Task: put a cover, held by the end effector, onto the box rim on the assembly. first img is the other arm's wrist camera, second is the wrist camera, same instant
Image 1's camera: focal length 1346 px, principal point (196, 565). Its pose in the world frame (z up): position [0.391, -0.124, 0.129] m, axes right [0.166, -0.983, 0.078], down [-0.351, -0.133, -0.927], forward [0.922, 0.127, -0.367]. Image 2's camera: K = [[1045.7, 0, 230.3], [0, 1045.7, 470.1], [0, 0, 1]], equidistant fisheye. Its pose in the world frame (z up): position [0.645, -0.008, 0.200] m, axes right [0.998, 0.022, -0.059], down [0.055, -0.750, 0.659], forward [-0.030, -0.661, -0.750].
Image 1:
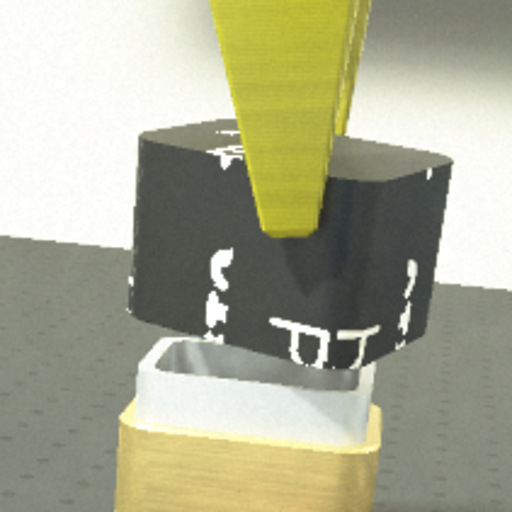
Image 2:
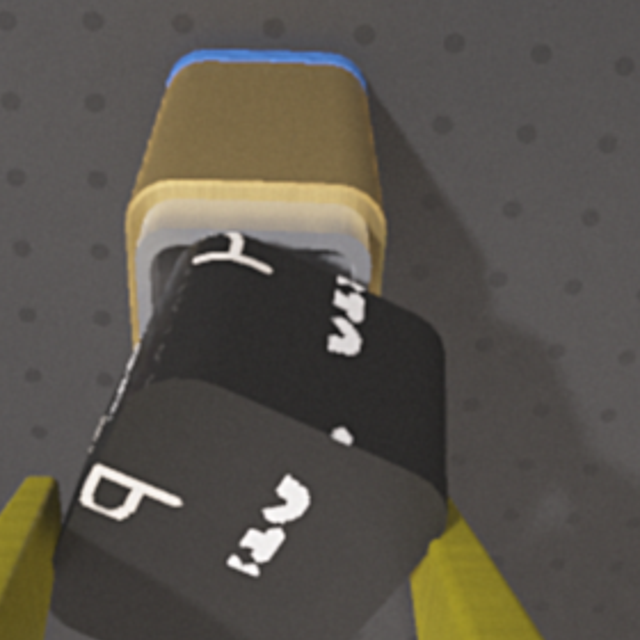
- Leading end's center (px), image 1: (277, 321)
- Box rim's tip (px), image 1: (260, 364)
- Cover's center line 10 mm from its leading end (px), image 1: (283, 269)
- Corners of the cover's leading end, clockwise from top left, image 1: (110, 313), (221, 275), (438, 329), (346, 377)
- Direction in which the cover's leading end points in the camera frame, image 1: [-0.08, 0.89, 0.45]
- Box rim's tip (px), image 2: (251, 356)
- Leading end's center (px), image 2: (261, 401)
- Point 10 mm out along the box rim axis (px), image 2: (248, 396)
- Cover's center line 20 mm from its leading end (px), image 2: (241, 496)
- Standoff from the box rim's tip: 8.1 mm
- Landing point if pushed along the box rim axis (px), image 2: (263, 369)
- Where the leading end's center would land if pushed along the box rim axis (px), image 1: (273, 363)

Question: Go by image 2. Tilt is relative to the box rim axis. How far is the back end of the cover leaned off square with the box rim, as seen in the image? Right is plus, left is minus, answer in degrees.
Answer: -5°

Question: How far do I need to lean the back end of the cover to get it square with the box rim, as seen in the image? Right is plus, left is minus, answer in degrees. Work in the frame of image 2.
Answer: 5°

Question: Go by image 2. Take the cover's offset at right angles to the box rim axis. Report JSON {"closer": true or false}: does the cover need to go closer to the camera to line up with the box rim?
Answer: {"closer": true}

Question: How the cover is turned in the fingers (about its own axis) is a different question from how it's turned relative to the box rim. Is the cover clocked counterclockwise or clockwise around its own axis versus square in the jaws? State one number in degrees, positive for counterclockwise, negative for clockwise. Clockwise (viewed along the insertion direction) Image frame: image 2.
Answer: -24

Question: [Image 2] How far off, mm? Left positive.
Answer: -1.9 mm

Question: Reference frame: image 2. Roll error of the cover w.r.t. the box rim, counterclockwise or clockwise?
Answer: Clockwise

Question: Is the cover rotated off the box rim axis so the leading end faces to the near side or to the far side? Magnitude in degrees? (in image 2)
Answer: 1° to the near side

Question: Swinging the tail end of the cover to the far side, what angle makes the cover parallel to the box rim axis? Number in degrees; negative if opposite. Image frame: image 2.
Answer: -1
